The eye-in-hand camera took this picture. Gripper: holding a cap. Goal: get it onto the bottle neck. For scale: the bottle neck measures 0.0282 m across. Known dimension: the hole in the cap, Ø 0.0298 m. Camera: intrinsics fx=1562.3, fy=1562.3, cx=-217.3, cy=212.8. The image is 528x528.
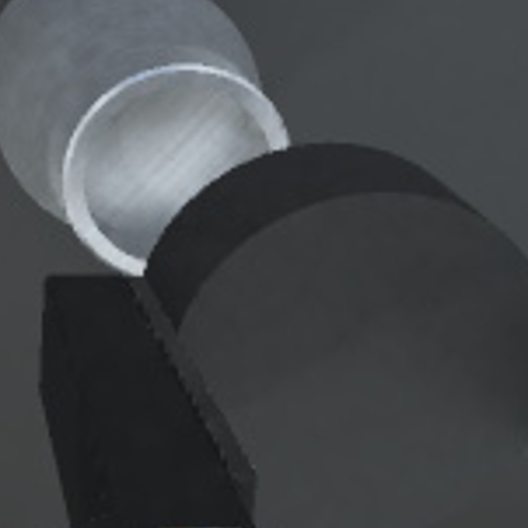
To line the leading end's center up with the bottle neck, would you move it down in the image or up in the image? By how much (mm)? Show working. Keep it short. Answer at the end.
Leading end at x=309, y=309, bottle neck at x=177, y=177
Gap along the axis ≈ 42.0 mm
Pushed straight on, it lands at x=203, y=175
Its miss has a component of 1.9 px up in the image
Scale that way ≈ 7.78 px/mm
Offset = 1.9 / 7.78 = 0.2 mm
So: Down, 0.2 mm

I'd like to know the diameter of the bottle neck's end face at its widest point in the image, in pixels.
226 px

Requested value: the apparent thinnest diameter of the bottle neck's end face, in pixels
203 px

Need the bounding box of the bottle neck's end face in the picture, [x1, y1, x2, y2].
[68, 70, 288, 279]

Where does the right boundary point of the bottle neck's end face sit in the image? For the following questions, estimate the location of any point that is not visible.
x=288, y=177

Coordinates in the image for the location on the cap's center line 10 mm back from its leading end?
x=343, y=352

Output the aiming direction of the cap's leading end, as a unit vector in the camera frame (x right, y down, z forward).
[0.01, -0.33, 0.94]

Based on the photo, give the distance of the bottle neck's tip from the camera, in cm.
19.8 cm

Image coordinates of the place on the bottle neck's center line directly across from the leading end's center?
x=276, y=311
